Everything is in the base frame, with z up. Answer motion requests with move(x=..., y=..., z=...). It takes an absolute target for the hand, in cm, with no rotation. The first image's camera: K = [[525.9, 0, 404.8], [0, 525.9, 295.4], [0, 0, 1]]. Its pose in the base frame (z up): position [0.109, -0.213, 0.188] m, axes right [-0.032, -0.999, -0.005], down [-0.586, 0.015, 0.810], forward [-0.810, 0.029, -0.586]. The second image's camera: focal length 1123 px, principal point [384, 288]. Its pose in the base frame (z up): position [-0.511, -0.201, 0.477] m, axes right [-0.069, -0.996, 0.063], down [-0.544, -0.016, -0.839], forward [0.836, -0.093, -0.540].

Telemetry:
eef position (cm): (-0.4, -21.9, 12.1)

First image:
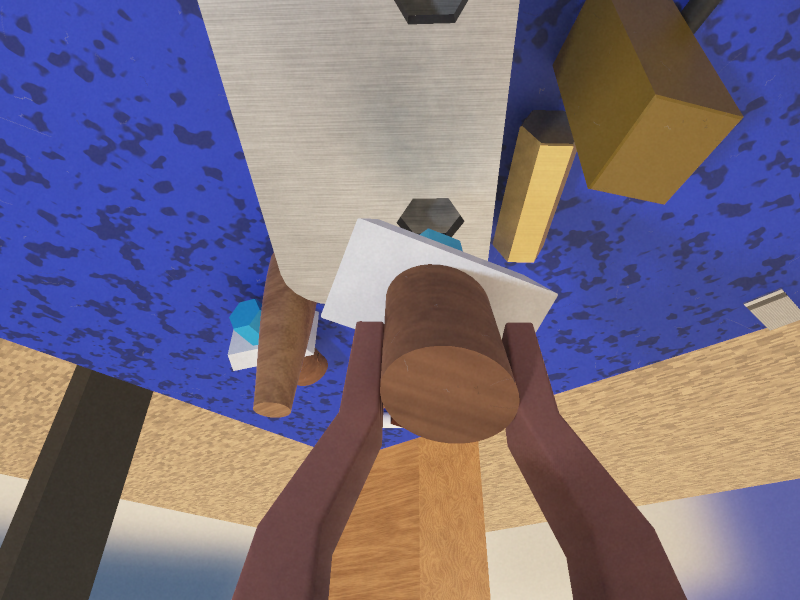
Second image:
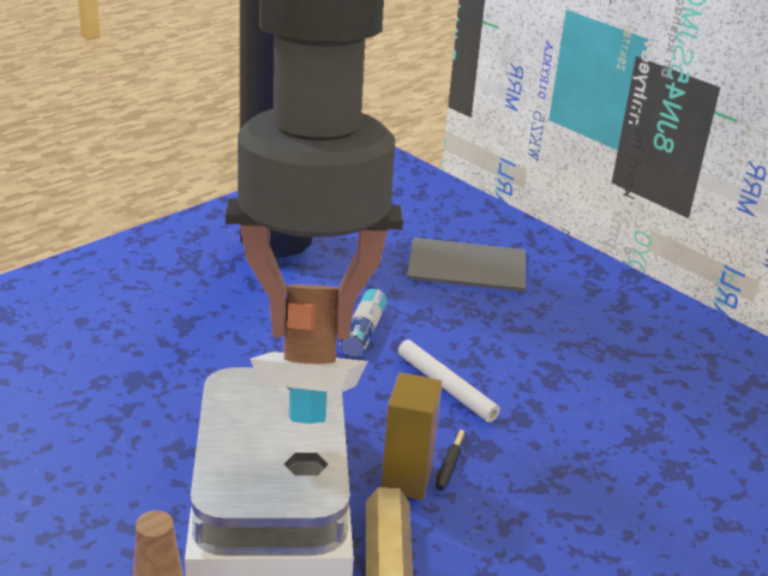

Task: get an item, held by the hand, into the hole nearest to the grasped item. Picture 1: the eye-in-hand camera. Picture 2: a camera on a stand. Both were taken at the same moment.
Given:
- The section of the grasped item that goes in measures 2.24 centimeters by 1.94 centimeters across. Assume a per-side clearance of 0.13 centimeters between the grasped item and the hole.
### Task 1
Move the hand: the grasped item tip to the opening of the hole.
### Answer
move(x=-1.2, y=-21.9, z=9.6)
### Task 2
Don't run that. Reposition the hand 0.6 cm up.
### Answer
move(x=-0.4, y=-21.9, z=12.7)
